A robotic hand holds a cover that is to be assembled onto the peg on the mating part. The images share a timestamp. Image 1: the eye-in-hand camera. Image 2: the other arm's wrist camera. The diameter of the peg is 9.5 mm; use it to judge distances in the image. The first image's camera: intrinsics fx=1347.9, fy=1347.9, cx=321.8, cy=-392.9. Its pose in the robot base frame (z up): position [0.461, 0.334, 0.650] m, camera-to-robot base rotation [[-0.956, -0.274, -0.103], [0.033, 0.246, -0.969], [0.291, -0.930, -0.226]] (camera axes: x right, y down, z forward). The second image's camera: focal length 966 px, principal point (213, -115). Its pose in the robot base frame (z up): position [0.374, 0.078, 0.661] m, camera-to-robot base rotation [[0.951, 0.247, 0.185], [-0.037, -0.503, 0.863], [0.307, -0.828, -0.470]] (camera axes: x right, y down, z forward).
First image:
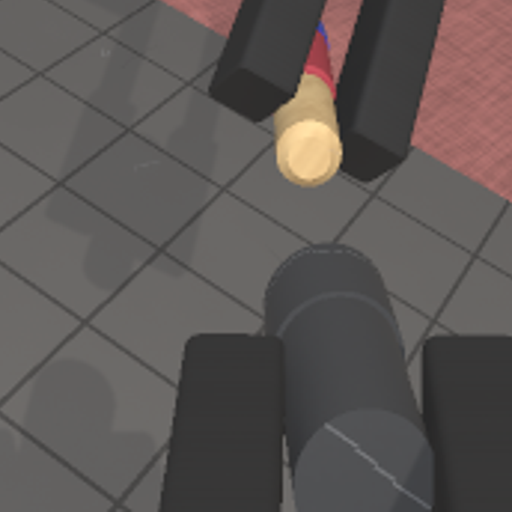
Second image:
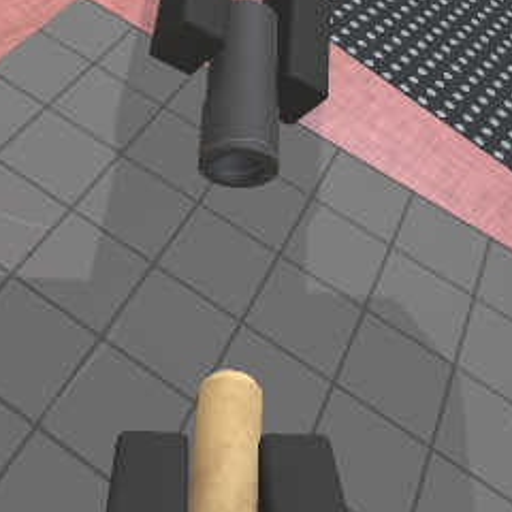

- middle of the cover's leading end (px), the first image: (325, 304)
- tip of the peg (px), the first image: (309, 158)
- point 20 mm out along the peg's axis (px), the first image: (316, 221)
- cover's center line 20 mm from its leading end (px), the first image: (347, 401)
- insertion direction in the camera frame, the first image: [-0.05, 0.00, 1.00]
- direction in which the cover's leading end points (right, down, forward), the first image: [-0.11, 0.02, 0.99]
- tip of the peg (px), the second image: (231, 378)
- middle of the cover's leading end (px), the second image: (238, 169)
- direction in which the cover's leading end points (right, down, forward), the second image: [-0.05, 0.71, -0.70]
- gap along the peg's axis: 36.3 mm
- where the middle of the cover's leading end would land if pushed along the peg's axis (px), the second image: (221, 382)
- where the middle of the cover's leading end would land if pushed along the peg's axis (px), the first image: (310, 174)
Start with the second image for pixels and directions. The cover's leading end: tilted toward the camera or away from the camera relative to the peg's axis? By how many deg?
2.7° away
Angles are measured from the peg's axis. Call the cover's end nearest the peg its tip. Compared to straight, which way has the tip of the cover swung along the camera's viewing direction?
Away from the camera
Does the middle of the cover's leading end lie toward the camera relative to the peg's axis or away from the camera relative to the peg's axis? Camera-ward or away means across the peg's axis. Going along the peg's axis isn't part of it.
away
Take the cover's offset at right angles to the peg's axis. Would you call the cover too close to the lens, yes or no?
No
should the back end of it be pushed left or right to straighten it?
right
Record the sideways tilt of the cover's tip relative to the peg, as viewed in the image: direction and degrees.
Right, 1.9°
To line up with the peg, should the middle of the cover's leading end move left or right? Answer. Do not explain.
right
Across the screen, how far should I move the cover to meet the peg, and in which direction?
1.5 mm to the right
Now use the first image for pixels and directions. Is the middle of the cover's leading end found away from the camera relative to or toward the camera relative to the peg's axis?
away
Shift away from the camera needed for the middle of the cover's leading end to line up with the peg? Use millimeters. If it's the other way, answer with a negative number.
-2.4
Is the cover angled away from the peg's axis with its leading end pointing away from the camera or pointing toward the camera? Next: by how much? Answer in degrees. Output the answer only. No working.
0.9° away
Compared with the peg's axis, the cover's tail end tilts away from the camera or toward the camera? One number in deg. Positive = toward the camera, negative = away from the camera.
0.9
